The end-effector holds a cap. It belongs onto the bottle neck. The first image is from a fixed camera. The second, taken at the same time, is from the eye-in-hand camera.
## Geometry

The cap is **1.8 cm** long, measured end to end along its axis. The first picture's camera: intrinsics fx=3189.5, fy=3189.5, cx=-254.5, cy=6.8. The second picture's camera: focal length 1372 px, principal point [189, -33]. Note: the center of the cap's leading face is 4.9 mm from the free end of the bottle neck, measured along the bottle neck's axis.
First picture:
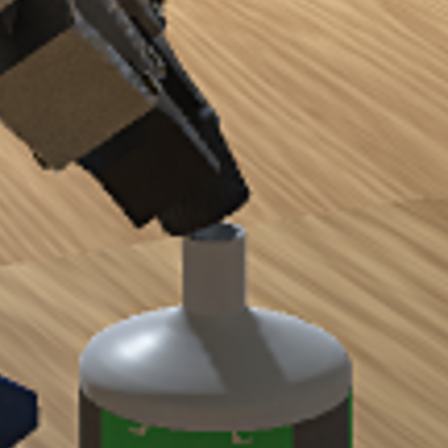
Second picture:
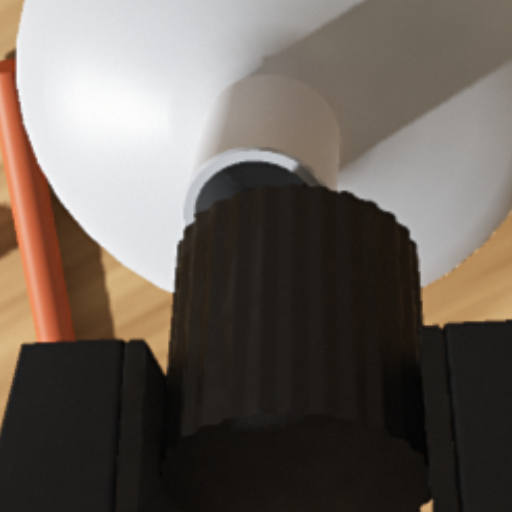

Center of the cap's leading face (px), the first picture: [207, 212]

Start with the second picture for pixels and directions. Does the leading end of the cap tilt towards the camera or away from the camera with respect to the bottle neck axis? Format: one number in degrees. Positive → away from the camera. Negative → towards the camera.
-24

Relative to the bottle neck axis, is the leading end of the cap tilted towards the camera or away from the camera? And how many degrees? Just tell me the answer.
Towards, 24 degrees
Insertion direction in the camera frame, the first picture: [0.05, 0.96, 0.27]

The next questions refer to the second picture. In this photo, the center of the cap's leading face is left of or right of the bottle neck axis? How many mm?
Right, 3.4 mm
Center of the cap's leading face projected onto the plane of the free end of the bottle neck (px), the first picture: [207, 236]
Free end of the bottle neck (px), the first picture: [213, 231]
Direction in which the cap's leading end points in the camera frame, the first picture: [0.45, 0.87, 0.18]
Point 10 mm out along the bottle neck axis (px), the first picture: [213, 181]
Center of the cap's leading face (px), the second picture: [296, 260]
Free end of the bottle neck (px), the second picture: [257, 218]

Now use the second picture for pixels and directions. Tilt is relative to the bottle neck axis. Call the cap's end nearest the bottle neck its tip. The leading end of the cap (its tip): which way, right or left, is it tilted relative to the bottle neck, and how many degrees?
Left, 5°

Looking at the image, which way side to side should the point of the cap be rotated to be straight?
Right
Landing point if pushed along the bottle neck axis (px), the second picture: [300, 228]
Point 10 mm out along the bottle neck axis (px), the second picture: [246, 285]
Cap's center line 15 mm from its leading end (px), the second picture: [295, 445]

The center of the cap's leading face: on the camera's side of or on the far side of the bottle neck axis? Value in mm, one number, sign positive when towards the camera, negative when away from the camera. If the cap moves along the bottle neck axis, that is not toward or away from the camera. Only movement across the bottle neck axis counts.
-0.3
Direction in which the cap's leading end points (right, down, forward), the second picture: [0.06, -0.67, 0.74]

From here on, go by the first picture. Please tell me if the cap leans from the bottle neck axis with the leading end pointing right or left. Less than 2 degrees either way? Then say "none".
Right

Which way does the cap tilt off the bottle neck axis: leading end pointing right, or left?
Right

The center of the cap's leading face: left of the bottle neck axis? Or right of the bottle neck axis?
Left

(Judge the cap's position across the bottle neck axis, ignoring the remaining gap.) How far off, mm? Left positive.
1.1 mm
